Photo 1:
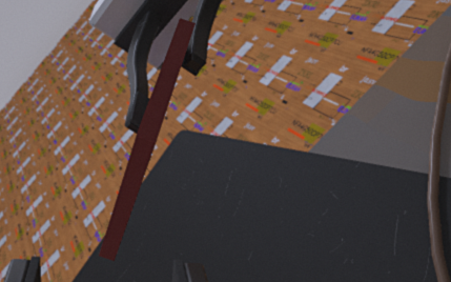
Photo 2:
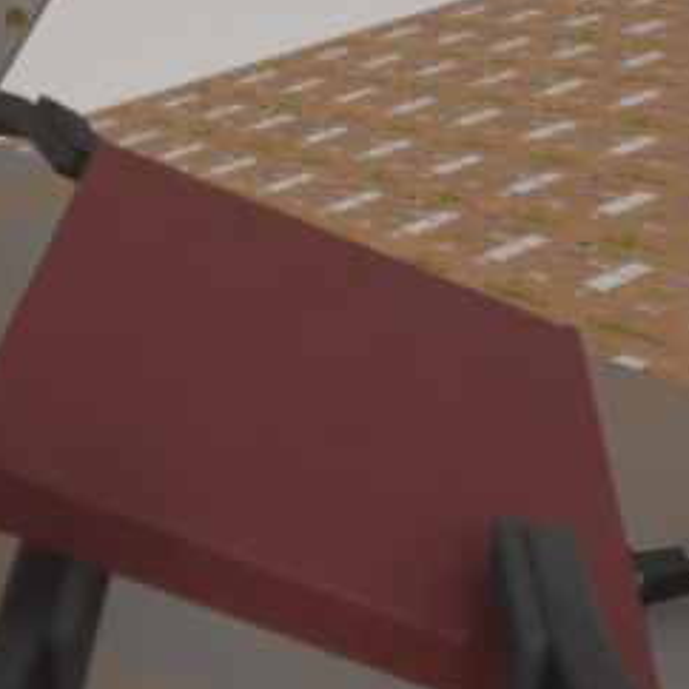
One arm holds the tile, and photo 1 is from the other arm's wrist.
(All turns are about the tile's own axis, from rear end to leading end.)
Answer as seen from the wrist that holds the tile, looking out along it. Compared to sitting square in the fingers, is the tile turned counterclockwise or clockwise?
Clockwise
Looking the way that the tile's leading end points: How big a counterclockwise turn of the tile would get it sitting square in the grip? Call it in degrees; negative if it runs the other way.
21
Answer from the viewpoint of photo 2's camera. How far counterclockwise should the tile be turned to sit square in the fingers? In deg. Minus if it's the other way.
21
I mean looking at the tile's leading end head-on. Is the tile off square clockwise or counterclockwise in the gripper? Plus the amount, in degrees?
Counterclockwise, 21 deg
